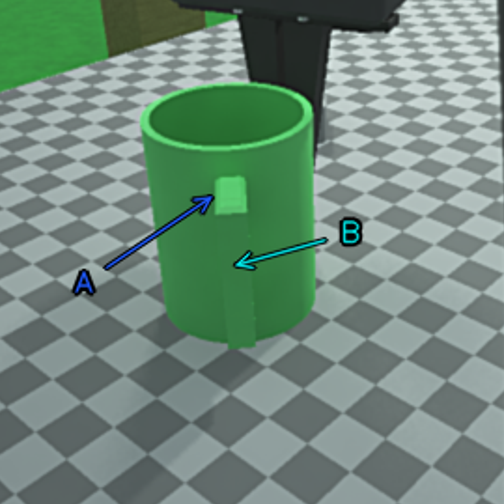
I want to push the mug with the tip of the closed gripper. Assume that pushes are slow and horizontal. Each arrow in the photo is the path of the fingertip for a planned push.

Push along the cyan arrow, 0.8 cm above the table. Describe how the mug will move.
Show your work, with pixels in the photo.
The push goes from (324, 240) to (237, 264).
In the photo, it goes mostly left.
The center of mass is at (235, 228). Projected to the push's height, it's at (240, 289).
The push's line passes above the center of mass.
Pushing left, above the center of mass, turns it counterclockwise.
Answer: It slides, and turns counterclockwise by about 30° (seen from above).
